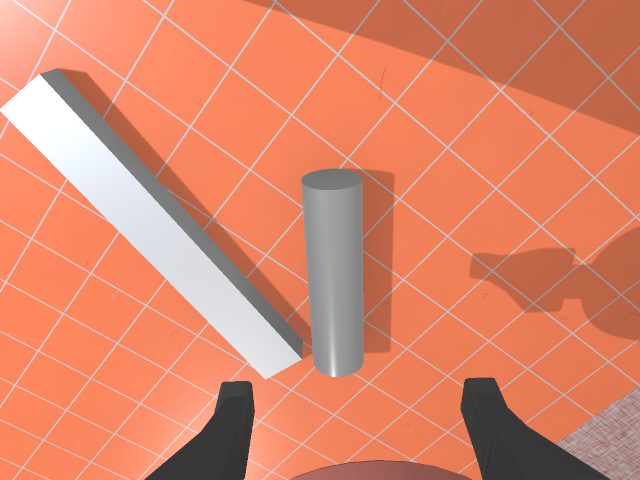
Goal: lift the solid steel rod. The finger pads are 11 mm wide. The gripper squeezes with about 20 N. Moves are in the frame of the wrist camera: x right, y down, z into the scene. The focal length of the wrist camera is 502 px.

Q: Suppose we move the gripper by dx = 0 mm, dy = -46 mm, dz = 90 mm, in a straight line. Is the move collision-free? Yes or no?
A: Yes

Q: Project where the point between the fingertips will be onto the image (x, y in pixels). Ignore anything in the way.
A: (343, 243)

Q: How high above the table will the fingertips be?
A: 21 mm

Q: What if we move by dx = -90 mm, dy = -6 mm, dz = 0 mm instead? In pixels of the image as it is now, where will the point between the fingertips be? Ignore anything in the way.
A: (64, 375)

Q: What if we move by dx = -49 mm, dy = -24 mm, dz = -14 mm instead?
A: (186, 323)

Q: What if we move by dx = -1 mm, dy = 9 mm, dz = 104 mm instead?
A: (339, 350)

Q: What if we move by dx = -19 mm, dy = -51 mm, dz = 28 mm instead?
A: (300, 231)
